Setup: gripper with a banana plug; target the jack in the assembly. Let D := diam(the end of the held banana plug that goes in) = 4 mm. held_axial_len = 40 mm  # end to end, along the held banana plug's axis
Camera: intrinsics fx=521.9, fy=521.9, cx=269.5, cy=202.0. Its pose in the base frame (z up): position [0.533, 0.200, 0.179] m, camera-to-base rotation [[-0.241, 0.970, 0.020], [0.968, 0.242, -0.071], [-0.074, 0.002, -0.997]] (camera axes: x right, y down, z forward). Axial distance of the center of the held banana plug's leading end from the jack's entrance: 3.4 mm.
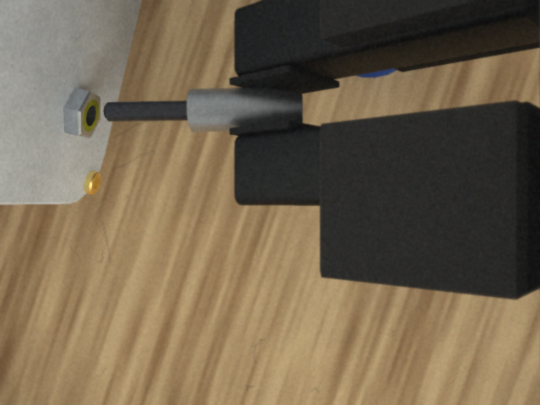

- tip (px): [106, 111]
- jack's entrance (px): [91, 115]
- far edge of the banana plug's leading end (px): [108, 112]
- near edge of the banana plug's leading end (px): [103, 111]
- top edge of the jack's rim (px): [93, 105]
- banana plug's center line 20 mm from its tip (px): [201, 110]
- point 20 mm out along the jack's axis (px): [182, 138]
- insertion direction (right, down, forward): [-0.97, -0.24, 0.07]
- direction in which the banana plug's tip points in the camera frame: [-1.00, 0.00, 0.09]
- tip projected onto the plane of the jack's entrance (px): [90, 108]
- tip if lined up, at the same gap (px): [106, 119]
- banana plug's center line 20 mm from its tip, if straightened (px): [199, 134]
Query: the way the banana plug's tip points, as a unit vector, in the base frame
[0.24, -0.97, -0.02]
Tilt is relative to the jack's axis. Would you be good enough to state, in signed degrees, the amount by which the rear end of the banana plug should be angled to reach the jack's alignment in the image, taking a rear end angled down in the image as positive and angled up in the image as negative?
+14°
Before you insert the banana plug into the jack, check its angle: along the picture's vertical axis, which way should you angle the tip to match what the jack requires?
Up
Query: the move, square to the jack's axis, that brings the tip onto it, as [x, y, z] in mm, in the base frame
[1.5, 0.0, -0.9]
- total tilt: 14 deg
